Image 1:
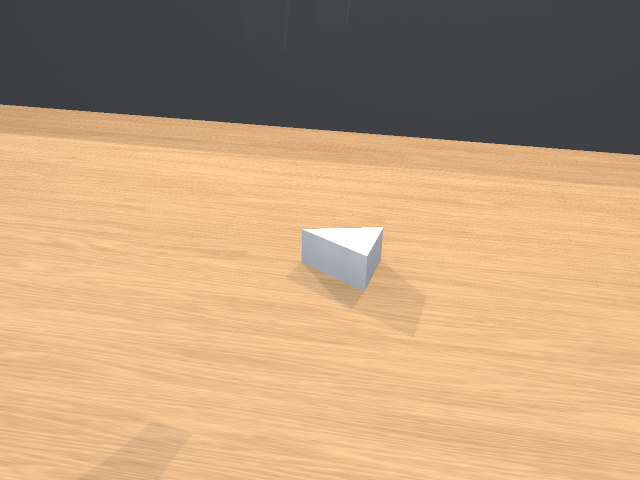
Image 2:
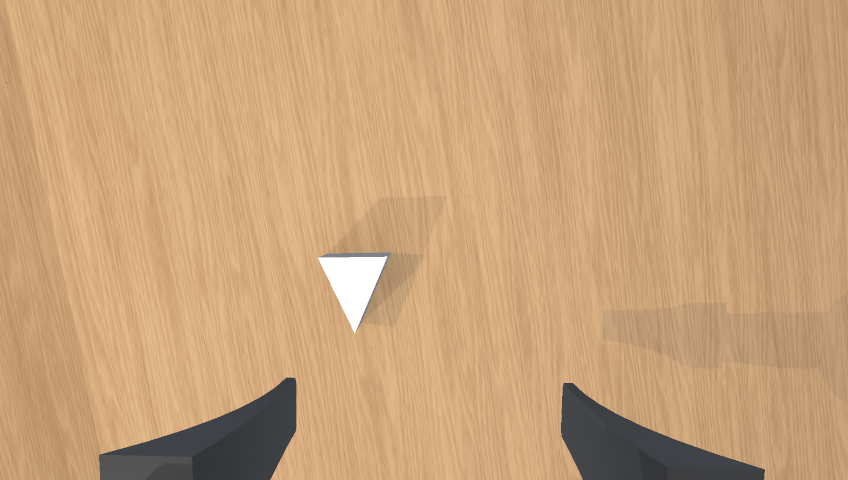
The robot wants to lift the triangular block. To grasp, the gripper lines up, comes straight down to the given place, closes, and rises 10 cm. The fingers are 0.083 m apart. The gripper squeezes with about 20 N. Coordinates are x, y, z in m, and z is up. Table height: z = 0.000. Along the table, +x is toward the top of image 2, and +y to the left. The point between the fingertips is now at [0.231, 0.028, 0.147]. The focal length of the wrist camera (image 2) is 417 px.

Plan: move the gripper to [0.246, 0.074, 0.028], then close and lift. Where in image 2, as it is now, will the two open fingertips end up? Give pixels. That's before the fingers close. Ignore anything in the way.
[284, 284] and [422, 286]

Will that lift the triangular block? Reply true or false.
false
